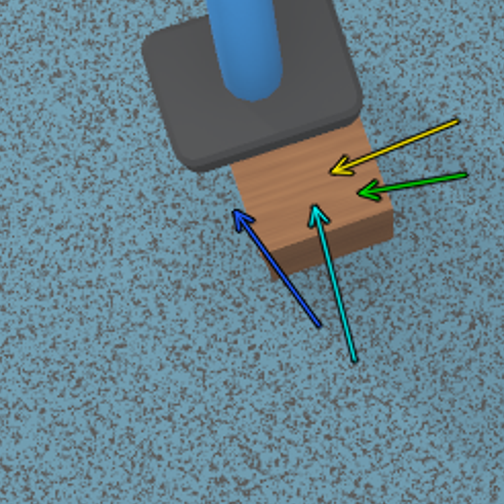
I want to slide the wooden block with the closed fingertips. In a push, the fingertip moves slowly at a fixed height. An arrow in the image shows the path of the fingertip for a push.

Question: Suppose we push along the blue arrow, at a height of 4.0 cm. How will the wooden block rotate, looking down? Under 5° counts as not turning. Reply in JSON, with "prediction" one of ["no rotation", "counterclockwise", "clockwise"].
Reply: {"prediction": "clockwise"}
